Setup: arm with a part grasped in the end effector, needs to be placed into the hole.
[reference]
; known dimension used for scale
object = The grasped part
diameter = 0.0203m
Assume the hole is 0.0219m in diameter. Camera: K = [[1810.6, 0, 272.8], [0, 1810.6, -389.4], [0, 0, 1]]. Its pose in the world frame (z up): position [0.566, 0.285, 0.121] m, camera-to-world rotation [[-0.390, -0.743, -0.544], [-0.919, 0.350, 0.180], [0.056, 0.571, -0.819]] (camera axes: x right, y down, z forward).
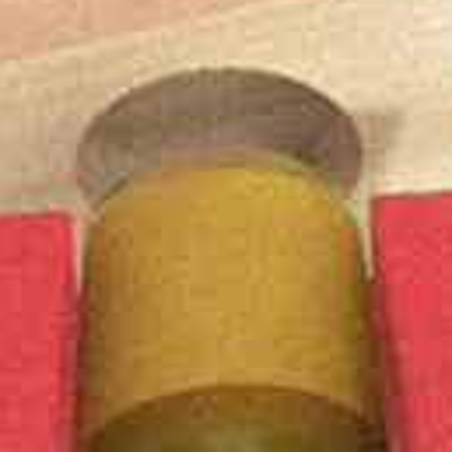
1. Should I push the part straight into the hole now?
Yes. It's lined up and straight, so push it straight in.
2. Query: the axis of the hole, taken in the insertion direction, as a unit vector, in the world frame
[0.00, 0.00, -1.00]
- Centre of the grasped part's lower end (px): [221, 217]
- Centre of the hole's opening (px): [219, 165]
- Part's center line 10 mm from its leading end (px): [226, 340]
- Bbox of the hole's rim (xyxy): [74, 67, 362, 254]
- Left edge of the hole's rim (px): [74, 172]
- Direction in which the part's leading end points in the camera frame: [-0.06, -0.57, 0.82]
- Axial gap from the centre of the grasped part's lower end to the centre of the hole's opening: 4.7 mm
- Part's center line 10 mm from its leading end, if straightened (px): [226, 340]
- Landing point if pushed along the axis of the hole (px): [219, 164]
